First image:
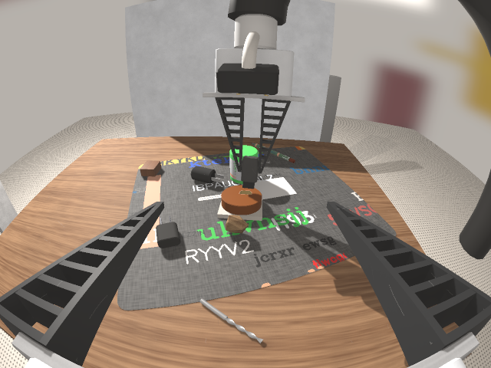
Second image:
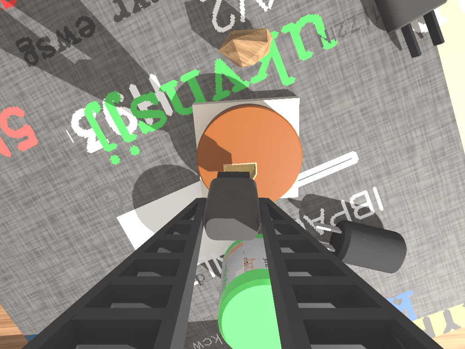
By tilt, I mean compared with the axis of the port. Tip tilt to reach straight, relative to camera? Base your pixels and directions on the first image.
5° away from the camera.
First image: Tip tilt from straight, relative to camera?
5° toward the camera.
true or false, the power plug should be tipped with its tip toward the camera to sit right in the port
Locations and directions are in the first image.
false
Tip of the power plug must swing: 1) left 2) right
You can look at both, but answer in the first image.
2
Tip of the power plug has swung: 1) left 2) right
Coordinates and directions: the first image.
1
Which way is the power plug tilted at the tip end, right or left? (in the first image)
Left
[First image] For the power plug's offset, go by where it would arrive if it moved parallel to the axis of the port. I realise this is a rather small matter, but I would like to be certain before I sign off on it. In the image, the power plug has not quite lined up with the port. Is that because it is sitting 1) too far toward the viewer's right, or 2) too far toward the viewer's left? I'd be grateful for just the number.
1
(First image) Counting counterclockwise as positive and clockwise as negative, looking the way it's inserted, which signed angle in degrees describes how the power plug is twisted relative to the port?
-4°
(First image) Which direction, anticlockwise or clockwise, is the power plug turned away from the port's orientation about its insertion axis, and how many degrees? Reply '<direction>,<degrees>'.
clockwise,4
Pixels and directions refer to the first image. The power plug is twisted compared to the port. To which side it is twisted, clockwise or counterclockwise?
Clockwise
